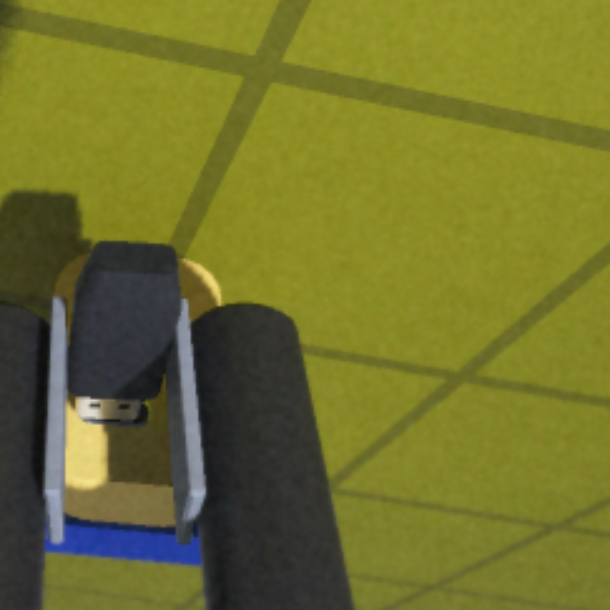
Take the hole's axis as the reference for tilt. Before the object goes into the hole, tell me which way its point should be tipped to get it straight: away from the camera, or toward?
Away

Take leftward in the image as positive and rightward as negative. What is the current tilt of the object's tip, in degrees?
4°

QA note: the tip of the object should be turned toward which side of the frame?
Right

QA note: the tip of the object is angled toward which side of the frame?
Left

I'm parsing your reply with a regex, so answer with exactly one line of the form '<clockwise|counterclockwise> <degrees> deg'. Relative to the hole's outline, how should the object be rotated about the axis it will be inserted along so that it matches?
clockwise 4 deg

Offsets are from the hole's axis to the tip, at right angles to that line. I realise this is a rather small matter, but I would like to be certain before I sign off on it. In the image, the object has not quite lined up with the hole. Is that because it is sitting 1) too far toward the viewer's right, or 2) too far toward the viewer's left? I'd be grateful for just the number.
2

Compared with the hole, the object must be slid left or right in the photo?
Right
